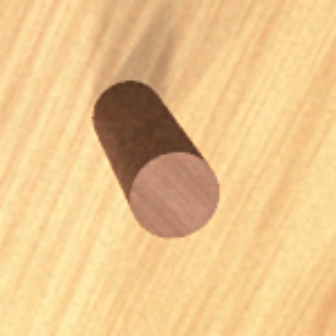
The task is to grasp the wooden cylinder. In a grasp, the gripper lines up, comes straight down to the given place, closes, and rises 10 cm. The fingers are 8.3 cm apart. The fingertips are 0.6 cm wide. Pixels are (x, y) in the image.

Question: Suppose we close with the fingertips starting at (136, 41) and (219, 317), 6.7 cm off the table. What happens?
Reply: It's held firmly, and lifts cleanly.
